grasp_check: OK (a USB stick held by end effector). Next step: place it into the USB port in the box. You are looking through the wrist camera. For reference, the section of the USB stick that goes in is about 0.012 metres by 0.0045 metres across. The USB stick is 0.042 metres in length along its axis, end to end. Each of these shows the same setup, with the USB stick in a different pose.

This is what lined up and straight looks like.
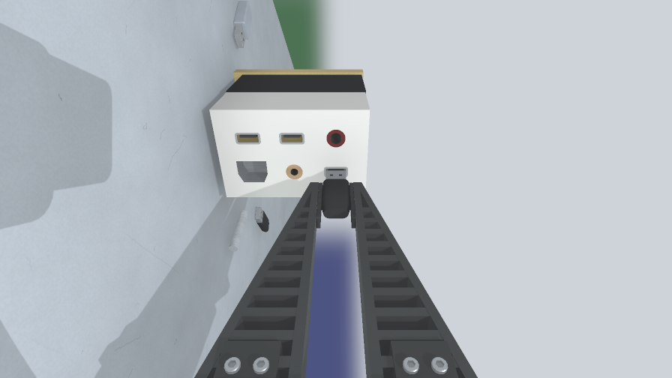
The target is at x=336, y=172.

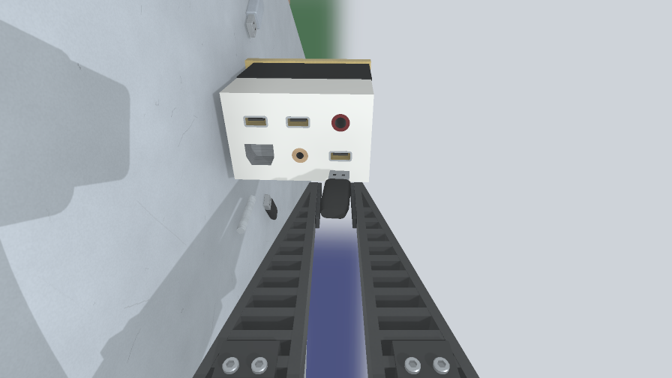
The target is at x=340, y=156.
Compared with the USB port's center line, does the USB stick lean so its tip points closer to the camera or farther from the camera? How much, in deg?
Closer, 0.2°
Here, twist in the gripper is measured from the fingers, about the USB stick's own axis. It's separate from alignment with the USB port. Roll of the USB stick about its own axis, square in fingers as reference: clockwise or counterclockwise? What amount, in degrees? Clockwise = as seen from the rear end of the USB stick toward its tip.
0.0°

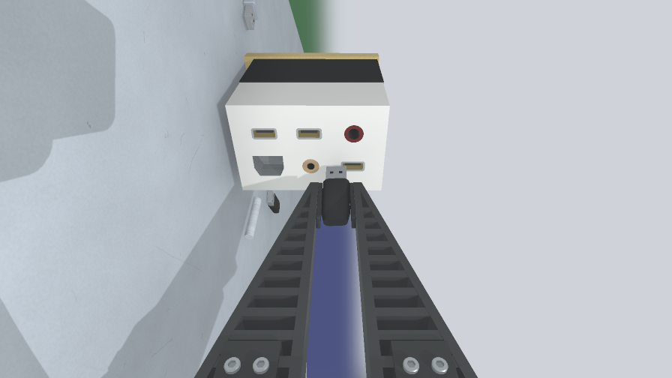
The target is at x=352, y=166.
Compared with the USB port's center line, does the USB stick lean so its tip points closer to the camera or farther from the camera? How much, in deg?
Closer, 6.9°
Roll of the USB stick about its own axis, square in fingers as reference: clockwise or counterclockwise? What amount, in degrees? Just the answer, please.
Counterclockwise, 3.6°

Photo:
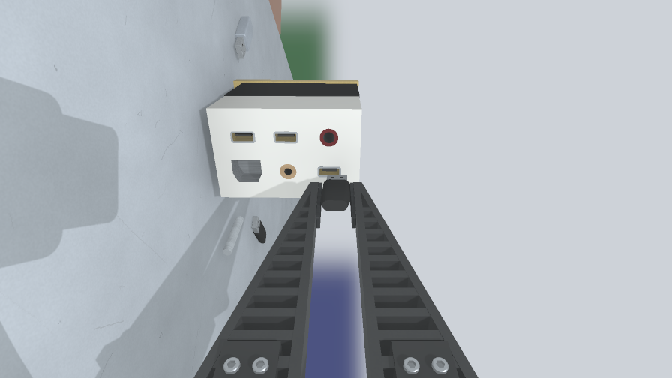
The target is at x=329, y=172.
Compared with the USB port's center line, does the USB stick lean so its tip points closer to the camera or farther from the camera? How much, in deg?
Farther, 5.5°
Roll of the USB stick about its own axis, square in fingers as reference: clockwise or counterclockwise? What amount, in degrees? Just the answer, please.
Clockwise, 0.2°

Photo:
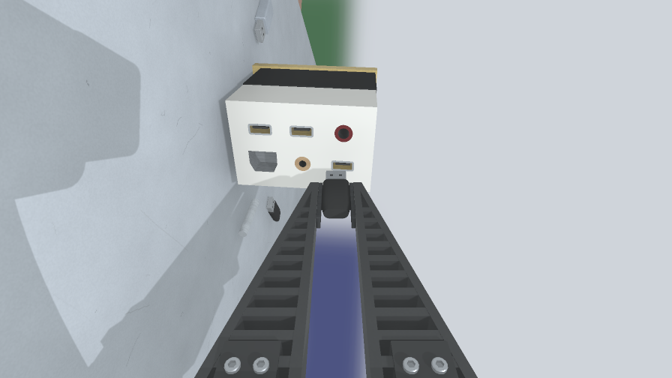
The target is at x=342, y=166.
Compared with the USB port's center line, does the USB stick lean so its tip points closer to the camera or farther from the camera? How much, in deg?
Farther, 1.1°
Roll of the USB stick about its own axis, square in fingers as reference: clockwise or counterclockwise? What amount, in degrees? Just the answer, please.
0.0°

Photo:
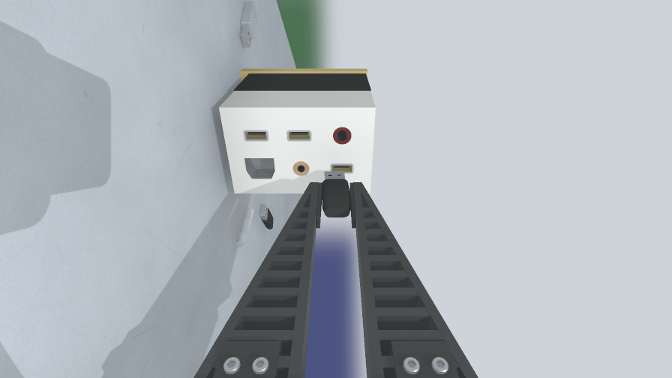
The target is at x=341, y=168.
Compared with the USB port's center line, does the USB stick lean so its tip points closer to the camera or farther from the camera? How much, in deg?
Farther, 1.4°
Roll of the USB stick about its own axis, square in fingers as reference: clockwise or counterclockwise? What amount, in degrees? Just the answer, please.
0.0°

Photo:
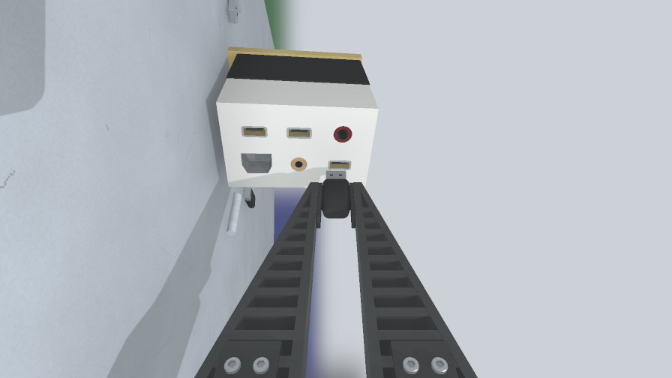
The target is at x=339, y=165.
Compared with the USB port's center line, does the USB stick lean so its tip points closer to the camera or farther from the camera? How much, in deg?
Farther, 7.9°
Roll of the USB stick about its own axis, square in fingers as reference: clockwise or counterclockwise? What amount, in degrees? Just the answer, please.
0.0°

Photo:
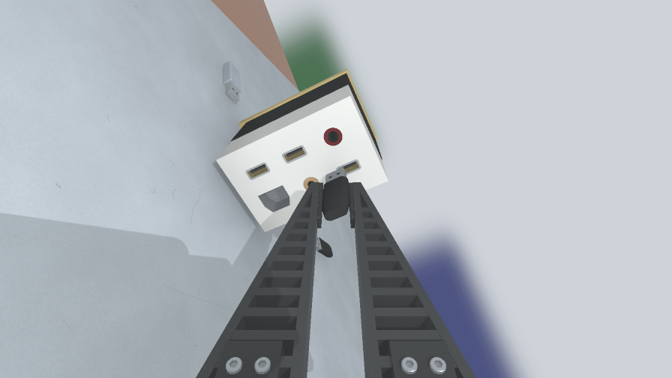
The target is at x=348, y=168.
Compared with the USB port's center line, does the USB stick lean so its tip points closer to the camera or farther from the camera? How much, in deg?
Closer, 4.6°
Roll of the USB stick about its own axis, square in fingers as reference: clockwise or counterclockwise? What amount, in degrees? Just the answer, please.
Counterclockwise, 27.4°
